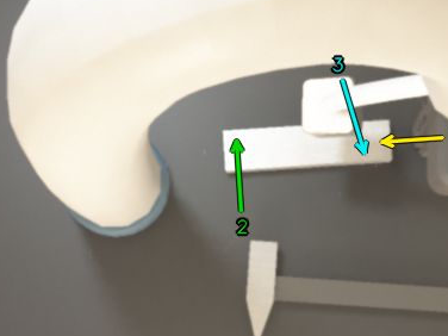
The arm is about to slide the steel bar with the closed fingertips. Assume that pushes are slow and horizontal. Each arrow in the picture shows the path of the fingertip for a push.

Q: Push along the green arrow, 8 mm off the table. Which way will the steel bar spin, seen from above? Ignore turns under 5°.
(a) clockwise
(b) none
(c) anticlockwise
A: a
